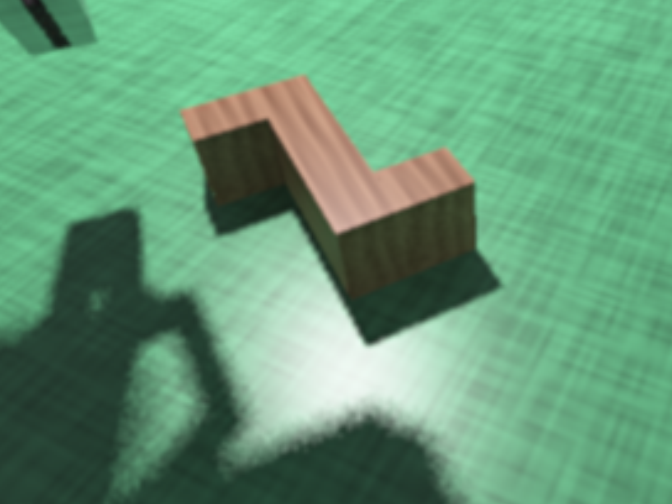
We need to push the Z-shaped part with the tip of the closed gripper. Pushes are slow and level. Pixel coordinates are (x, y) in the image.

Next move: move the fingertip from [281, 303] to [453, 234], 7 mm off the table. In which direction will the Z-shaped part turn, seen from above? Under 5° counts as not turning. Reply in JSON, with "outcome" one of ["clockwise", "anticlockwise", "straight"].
{"outcome": "anticlockwise"}
